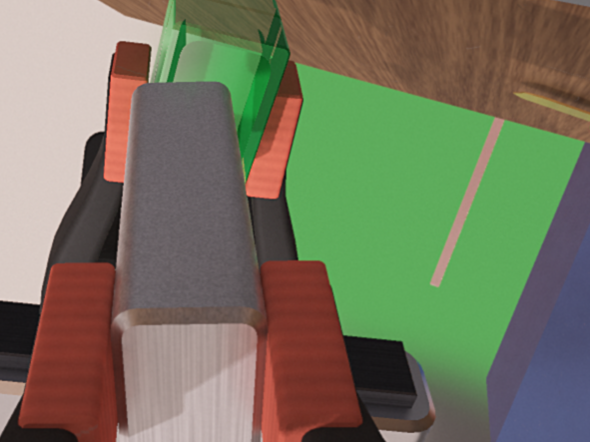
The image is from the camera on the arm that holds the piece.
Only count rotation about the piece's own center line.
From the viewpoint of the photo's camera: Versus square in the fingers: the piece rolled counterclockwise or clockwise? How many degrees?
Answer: 0.0 degrees
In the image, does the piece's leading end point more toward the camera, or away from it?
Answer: away
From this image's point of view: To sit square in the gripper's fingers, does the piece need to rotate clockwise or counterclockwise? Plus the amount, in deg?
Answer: 0.0 degrees
